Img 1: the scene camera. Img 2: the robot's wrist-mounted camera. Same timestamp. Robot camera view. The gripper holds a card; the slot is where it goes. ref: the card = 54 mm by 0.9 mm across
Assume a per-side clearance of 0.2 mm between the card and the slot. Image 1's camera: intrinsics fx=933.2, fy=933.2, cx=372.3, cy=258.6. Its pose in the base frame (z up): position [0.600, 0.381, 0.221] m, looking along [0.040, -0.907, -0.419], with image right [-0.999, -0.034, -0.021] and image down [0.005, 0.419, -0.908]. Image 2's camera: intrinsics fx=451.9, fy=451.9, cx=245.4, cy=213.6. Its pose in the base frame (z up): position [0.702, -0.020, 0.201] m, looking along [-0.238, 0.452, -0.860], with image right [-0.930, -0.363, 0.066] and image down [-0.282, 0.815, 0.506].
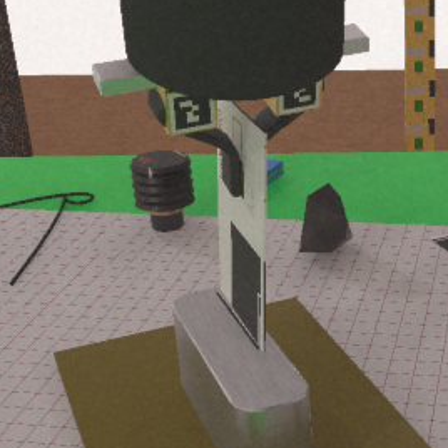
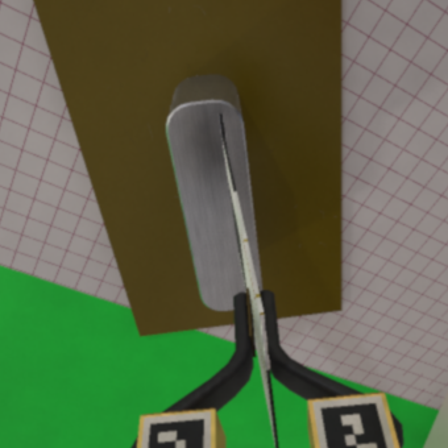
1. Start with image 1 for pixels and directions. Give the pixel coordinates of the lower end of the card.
[241, 318]

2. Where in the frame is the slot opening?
[236, 318]

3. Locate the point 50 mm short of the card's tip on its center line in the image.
[240, 202]

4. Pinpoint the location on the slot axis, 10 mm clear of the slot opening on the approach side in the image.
[234, 296]

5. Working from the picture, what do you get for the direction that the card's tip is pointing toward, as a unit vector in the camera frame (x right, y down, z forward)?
[-0.06, 0.89, 0.44]

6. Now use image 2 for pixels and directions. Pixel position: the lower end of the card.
[232, 200]

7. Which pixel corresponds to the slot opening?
[230, 181]

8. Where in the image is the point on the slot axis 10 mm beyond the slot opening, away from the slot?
[231, 193]

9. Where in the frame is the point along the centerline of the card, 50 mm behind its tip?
[249, 288]

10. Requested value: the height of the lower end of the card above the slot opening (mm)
3.5 mm

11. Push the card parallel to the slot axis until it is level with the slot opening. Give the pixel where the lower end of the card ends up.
[232, 196]

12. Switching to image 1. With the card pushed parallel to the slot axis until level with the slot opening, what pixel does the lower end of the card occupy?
[241, 326]

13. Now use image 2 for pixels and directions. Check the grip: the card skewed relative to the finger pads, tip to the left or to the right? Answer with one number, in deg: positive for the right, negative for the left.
-5.6

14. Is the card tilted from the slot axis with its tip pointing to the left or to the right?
left

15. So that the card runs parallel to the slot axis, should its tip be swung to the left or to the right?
right

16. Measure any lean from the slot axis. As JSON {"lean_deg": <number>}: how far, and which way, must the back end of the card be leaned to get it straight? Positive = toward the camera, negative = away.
{"lean_deg": 3.3}

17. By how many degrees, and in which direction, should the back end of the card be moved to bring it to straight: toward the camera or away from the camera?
3.3°, toward the camera

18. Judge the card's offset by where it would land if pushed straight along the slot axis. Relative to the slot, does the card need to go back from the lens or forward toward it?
Forward toward the lens, 6.8 mm.

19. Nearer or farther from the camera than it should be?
farther

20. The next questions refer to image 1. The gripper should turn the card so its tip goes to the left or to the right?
So the tip goes to the right.

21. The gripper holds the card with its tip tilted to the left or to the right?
The tip is tilted to the left.

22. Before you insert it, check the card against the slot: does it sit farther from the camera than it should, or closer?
Closer

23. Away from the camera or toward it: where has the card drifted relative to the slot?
Toward it
